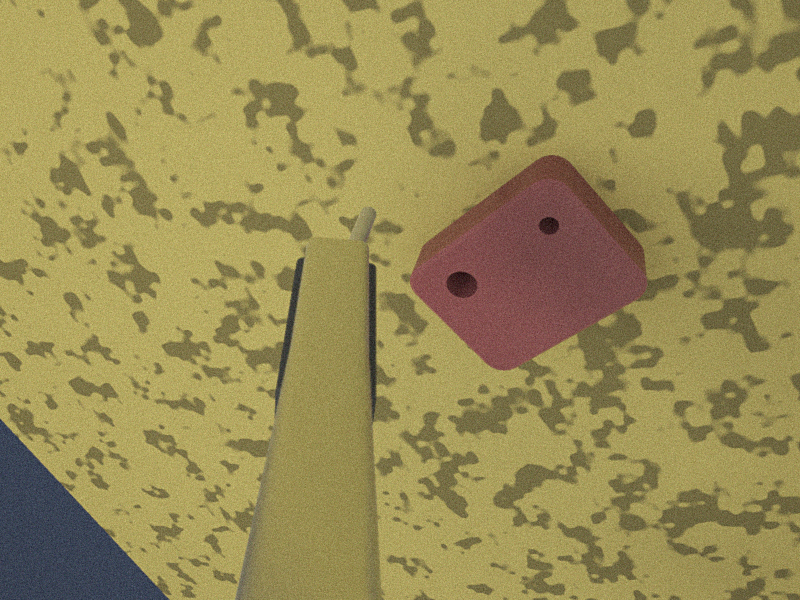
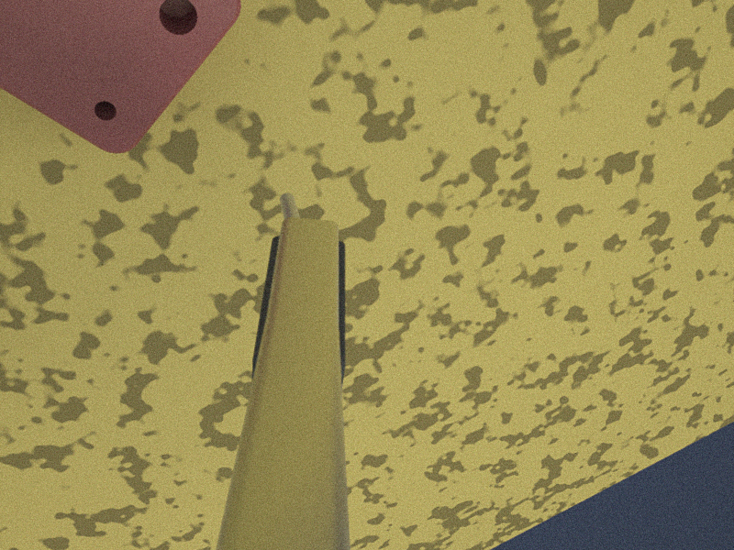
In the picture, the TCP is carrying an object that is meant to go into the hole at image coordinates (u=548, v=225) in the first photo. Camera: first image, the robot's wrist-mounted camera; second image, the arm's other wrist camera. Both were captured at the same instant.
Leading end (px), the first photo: (368, 212)
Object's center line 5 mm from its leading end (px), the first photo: (363, 225)
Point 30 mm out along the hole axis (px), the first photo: (540, 298)
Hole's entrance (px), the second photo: (105, 110)
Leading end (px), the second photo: (286, 198)
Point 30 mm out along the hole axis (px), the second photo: (100, 173)
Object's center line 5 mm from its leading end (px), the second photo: (289, 210)
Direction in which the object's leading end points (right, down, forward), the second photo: [-0.22, -0.58, 0.79]
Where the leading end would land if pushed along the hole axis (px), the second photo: (268, 145)
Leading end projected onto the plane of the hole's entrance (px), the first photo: (398, 158)
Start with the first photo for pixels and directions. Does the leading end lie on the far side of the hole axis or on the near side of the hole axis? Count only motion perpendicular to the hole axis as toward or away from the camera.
Near side
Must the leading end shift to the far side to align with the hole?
Yes
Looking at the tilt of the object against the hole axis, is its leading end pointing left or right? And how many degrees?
Left, 3.3°
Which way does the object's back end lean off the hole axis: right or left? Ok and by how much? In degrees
Right, 3.3°
